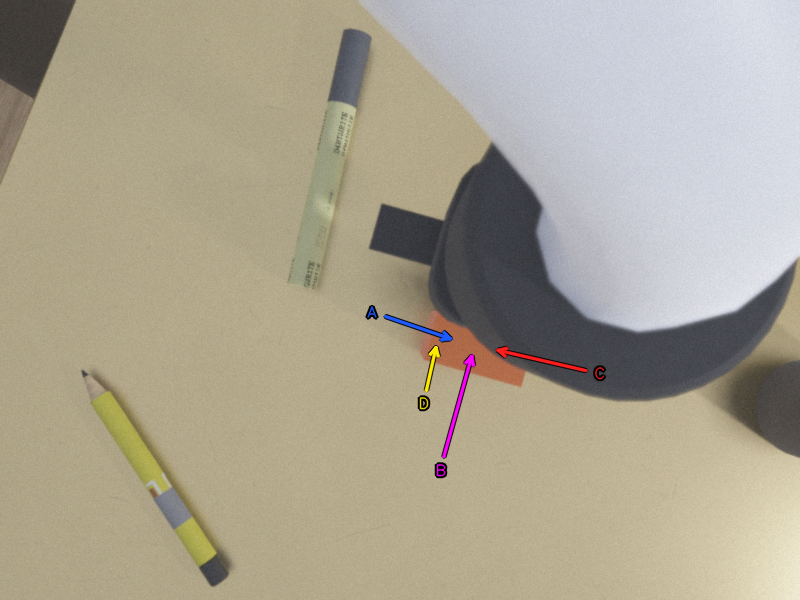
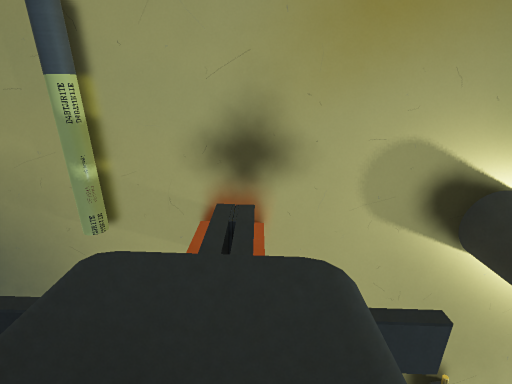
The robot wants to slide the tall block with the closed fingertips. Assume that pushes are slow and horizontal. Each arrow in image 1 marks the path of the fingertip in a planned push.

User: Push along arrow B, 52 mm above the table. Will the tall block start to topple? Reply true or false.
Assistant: true
